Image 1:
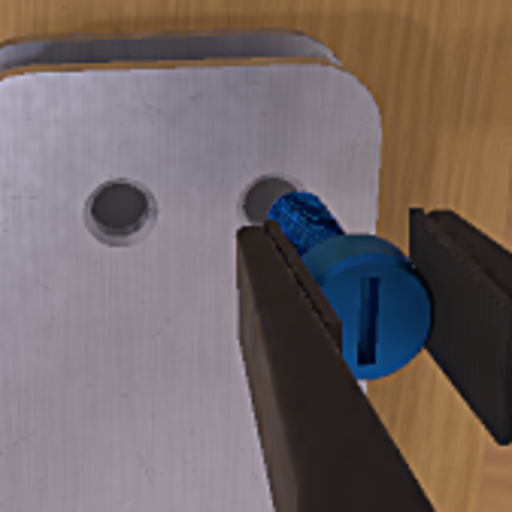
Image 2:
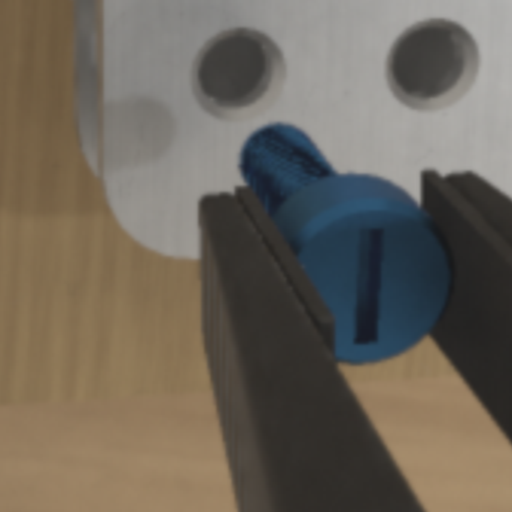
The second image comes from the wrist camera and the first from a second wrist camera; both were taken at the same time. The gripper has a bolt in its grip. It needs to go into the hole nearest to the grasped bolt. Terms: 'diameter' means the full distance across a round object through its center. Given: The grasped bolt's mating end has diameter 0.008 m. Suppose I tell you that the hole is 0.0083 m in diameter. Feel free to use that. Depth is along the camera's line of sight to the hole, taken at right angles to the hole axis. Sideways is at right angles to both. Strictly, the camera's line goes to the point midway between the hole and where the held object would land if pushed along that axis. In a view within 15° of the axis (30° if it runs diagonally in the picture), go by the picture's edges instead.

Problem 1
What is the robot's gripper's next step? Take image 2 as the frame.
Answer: Shift the bolt 4.5 mm toward the top of the picture. Then guide it straight in.

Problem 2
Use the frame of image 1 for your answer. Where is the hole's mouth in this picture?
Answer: [273, 207]

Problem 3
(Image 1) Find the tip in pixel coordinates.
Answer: [296, 217]

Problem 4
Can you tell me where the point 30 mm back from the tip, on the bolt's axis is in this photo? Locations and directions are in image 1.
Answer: [364, 315]

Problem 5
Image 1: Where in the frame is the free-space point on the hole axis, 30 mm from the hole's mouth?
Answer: [323, 299]

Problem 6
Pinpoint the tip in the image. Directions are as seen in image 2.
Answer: [275, 157]

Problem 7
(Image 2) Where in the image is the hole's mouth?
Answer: [238, 75]

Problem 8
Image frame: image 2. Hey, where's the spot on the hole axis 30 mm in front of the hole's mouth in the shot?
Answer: [320, 162]

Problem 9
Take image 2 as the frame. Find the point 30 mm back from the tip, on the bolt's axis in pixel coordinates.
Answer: [362, 278]

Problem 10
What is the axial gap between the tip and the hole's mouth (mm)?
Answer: 14.9 mm

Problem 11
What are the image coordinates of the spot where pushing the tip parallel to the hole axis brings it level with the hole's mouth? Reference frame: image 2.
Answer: [238, 115]

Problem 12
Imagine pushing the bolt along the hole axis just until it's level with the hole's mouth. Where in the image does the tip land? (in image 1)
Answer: [273, 178]
